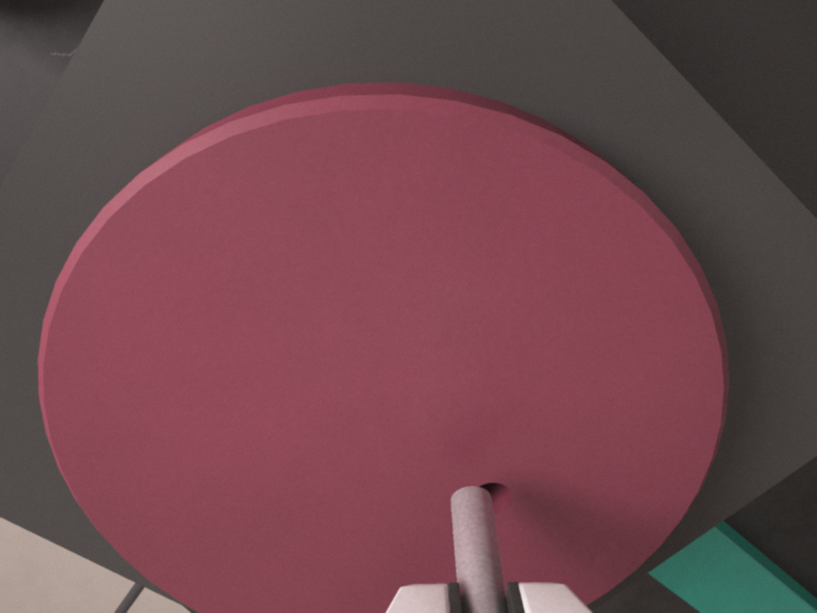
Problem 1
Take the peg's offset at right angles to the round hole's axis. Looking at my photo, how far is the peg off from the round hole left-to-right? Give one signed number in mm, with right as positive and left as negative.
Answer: -3.4 mm

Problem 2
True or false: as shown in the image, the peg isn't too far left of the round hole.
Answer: False

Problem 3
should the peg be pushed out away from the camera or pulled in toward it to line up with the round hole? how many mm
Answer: pushed out away from the camera, 7.9 mm

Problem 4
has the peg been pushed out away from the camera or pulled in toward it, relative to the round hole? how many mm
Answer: pulled in toward the camera, 7.9 mm

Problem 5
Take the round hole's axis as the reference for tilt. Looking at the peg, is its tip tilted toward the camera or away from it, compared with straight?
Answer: toward
